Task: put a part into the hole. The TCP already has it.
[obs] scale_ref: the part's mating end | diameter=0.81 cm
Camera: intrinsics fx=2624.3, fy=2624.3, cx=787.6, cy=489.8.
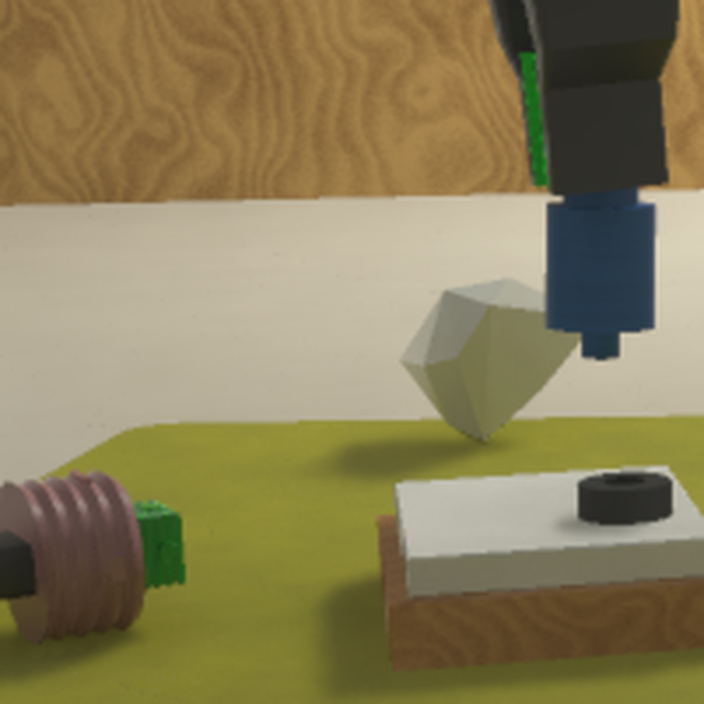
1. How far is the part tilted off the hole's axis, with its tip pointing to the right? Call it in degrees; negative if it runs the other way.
-3
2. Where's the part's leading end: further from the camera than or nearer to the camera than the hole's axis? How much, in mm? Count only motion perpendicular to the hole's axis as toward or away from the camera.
Unclear from this view: probably between 12.0 mm nearer and 4.0 mm further. I'd look again from closer, or from another side.
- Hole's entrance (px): x=624, y=480
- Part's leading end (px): x=600, y=357
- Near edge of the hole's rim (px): x=624, y=485
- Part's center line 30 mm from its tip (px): x=600, y=213
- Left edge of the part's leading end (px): x=581, y=357
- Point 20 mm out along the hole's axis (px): x=620, y=387
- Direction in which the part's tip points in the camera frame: [-0.02, 0.98, 0.19]
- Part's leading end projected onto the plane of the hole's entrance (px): x=605, y=484
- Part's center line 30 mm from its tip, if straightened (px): x=593, y=213
